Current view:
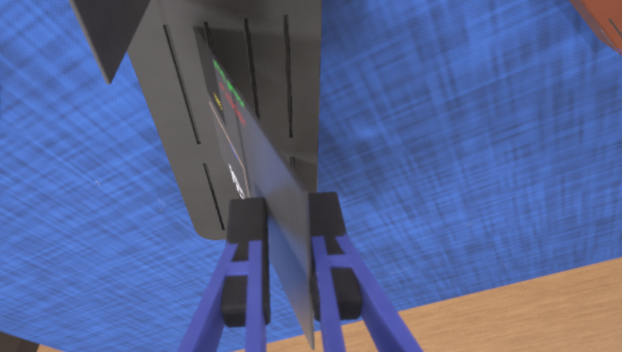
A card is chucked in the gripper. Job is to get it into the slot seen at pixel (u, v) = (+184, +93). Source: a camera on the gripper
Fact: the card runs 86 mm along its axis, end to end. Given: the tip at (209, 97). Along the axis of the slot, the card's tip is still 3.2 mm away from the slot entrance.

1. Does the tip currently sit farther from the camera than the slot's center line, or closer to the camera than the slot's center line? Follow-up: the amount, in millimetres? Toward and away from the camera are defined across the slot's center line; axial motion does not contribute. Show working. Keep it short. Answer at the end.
Tip at (209, 97), slot at (184, 93)
Gap along the axis ≈ 3.2 mm
Pushed straight in, it lands at (210, 92)
Its miss has a component of 5.6 px closer to the camera
Scale that way ≈ 2.13 px/mm
Offset = 5.6 / 2.13 = 2.6 mm
Answer: Closer, 2.6 mm
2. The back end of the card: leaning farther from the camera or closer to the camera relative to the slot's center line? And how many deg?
Closer, 13°
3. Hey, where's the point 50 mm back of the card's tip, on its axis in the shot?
(252, 179)
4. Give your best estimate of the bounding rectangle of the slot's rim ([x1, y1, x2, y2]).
[164, 28, 200, 143]
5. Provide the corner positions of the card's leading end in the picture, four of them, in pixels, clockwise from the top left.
(193, 30), (195, 30), (222, 150), (220, 151)
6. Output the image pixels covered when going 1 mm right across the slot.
2.7
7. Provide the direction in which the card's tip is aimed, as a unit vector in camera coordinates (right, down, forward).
[-0.36, -0.55, 0.76]
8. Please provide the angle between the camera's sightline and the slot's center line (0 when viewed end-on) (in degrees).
37°
